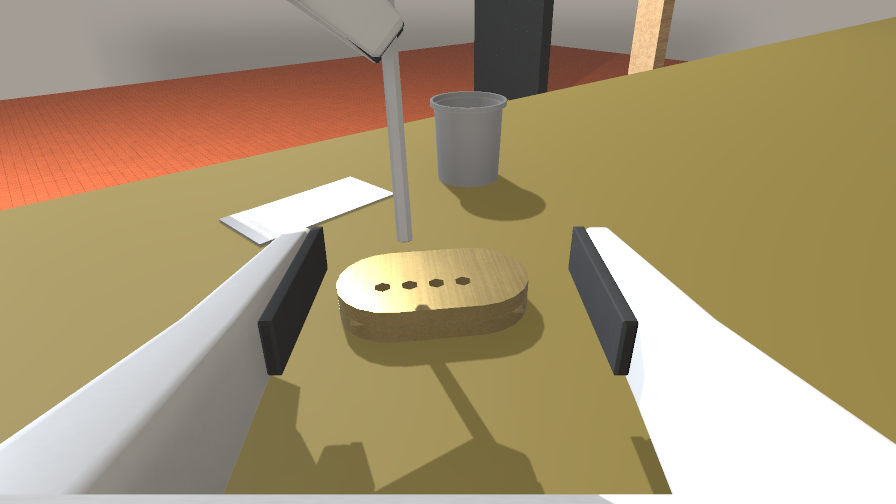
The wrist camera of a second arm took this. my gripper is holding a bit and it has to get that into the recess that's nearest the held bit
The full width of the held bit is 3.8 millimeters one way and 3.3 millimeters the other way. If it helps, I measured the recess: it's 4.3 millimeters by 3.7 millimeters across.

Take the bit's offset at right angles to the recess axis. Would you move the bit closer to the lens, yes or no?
Yes
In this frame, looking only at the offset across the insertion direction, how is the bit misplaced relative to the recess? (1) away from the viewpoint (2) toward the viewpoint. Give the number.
1
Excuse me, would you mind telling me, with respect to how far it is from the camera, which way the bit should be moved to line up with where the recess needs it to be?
Nearer the camera
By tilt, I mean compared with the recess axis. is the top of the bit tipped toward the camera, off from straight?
no
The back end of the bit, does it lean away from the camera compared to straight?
Yes
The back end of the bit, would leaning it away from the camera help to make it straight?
No
